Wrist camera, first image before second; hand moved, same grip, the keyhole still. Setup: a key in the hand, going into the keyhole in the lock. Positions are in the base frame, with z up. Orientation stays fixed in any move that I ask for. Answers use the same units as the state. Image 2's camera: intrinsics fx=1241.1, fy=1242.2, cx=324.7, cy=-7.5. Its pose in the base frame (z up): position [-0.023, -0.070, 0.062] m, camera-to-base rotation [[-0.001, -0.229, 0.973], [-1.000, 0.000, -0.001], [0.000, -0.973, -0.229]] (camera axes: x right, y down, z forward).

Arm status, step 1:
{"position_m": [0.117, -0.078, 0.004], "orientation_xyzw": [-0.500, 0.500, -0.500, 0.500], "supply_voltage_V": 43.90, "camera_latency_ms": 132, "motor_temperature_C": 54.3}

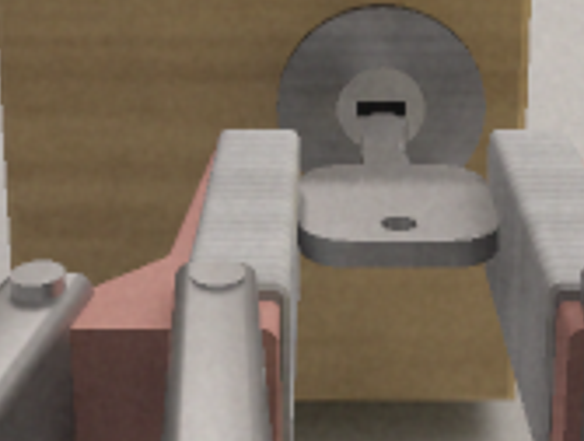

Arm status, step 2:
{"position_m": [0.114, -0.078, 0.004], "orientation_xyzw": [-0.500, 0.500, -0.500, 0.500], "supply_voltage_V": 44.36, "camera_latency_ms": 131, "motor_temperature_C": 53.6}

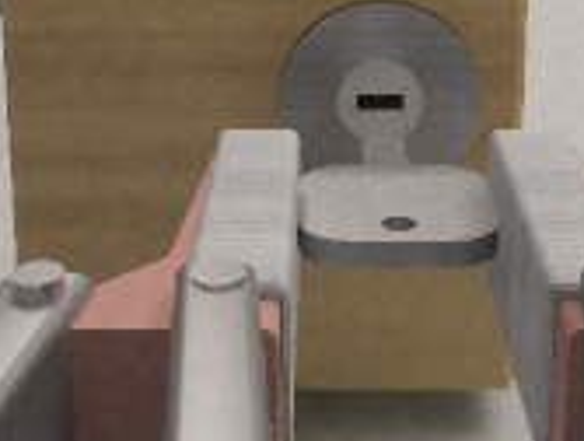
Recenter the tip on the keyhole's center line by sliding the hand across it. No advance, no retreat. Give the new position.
[0.114, -0.078, 0.004]
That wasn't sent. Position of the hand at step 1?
[0.117, -0.078, 0.004]
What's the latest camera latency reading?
131 ms
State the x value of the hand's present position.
0.114
